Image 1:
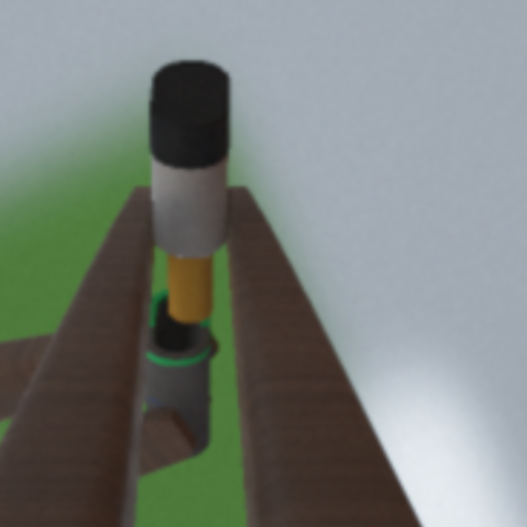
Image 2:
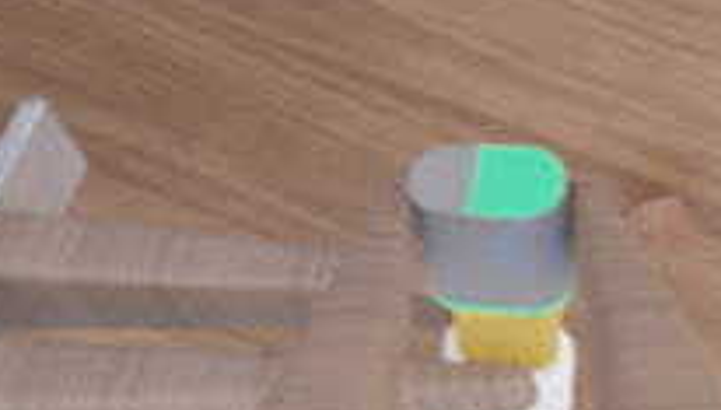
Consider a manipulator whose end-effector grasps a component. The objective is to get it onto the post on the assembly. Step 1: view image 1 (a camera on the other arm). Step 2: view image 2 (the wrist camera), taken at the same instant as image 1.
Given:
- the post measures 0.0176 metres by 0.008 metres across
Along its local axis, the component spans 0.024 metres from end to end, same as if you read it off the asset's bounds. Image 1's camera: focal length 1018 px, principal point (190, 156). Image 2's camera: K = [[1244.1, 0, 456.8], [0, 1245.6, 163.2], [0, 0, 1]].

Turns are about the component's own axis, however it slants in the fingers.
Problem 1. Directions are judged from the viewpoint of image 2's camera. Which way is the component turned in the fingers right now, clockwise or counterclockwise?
clockwise
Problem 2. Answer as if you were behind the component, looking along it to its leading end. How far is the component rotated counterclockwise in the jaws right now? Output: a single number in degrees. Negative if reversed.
-10
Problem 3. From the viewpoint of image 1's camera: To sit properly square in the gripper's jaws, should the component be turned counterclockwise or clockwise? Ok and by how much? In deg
clockwise, 10°
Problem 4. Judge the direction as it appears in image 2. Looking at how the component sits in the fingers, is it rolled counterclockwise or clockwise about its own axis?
clockwise
